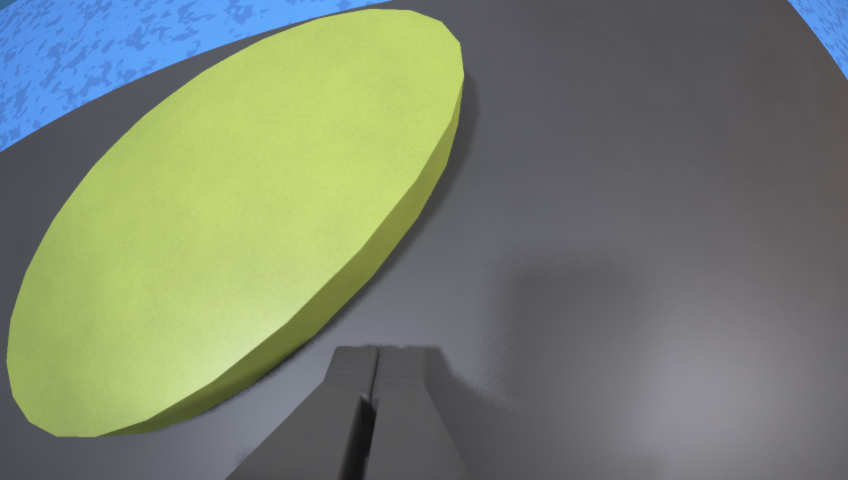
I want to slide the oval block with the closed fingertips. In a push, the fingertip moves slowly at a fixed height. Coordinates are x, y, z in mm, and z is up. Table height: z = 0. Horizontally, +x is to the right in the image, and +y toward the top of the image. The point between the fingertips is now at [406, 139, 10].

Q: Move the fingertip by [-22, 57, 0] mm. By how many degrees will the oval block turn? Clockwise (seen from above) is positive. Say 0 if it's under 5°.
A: -28

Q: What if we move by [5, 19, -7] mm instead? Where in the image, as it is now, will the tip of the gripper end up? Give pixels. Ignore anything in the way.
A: [401, 305]

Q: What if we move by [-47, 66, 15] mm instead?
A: [219, 120]
